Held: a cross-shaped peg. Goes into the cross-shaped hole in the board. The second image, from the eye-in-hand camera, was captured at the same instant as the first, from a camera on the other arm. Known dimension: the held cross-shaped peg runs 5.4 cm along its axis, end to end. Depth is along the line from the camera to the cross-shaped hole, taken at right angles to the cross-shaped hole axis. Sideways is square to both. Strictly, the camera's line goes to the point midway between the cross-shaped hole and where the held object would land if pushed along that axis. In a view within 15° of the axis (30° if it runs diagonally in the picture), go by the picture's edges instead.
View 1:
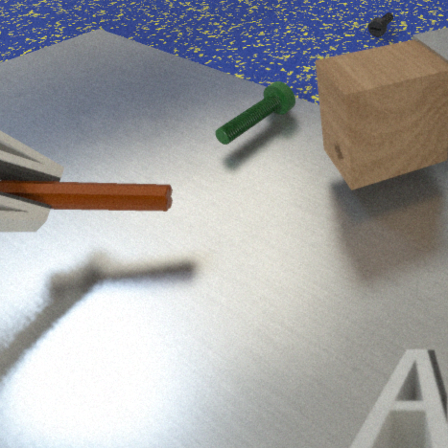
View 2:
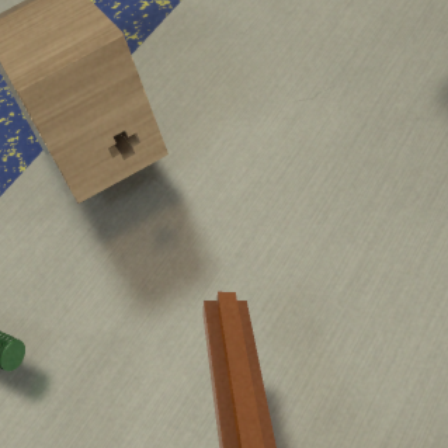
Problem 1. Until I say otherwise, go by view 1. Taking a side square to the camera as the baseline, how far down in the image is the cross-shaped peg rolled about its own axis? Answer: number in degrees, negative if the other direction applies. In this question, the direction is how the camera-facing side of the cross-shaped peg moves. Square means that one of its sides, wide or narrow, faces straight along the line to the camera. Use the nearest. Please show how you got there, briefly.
Across its tip, its midline runs from (167, 208) to (172, 187)
Square to the camera, that would run from (168, 210) to (170, 185)
So it's rolled about 30° up in the image
=> -30
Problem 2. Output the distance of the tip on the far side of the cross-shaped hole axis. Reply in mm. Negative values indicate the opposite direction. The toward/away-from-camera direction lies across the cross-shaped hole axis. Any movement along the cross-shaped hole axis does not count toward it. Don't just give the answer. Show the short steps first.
View 1: tip at (169, 197), cross-shaped hole at (338, 152)
View 2: tip at (224, 305), cross-shaped hole at (124, 145)
Let g be the gap along the axis, d the offset away from view 1's camera, and s the offset downward in view 1
s ≈ -0.7 mm
In view 1 it looks 57.7 mm out along the axis: 0.96 g + 0.27 d = 57.7
In view 2 it looks -2.9 mm across the axis (right is positive): -0.89 d + 0.45 s = -2.9
Solving: g = 59.3 mm, d = 2.9 mm
=> 2.9
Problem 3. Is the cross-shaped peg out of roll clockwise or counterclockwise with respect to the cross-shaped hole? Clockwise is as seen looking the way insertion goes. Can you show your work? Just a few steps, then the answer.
Across its tip, its midline runs from (167, 208) to (172, 187)
Matched to the cross-shaped hole, that would run from (166, 206) to (172, 189)
So it's rolled about 20° clockwise
=> Clockwise
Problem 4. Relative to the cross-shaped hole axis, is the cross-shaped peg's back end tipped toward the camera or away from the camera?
Away
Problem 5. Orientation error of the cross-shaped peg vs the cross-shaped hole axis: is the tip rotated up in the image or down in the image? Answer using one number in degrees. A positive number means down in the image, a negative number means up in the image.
18
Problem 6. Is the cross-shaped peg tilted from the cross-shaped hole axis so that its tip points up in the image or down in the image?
Down
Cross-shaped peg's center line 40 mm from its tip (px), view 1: (38, 195)
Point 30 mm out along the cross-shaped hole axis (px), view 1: (258, 175)
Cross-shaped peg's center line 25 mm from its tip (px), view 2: (242, 415)
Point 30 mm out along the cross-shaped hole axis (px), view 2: (172, 210)
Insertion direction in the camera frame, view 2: [-0.34, -0.57, 0.75]
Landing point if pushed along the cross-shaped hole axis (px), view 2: (117, 153)
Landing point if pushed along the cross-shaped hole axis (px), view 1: (336, 151)
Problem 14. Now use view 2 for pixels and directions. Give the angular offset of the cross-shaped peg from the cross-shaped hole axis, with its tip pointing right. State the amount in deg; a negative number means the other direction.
19
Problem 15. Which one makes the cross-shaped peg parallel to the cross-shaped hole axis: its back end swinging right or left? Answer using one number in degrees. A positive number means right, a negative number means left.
19
